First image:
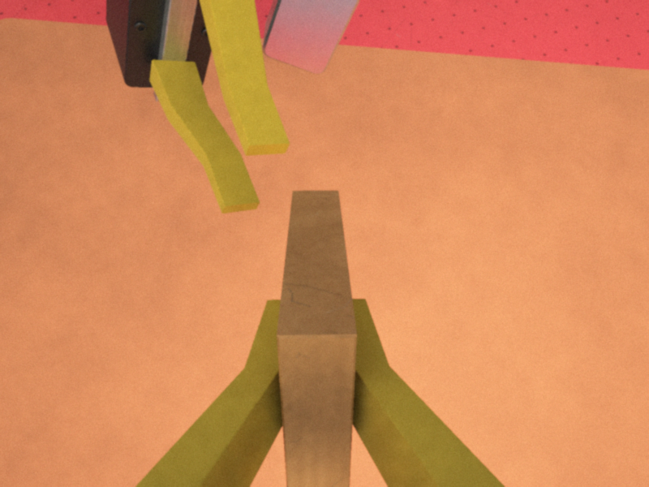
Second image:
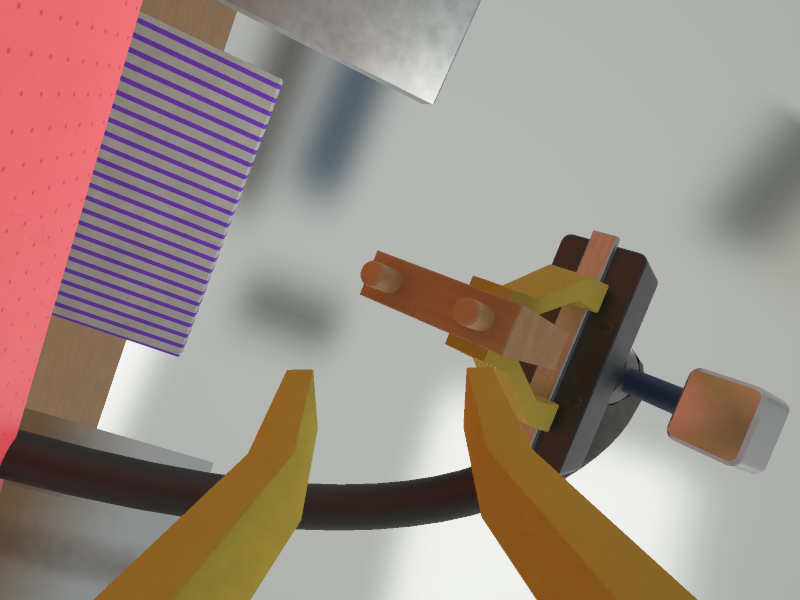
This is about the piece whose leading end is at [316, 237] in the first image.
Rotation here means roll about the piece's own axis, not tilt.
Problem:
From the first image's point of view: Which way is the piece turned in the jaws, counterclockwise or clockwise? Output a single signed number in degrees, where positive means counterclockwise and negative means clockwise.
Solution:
0
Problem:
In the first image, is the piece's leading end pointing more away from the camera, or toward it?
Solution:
Away
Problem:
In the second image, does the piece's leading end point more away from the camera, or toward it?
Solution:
Toward
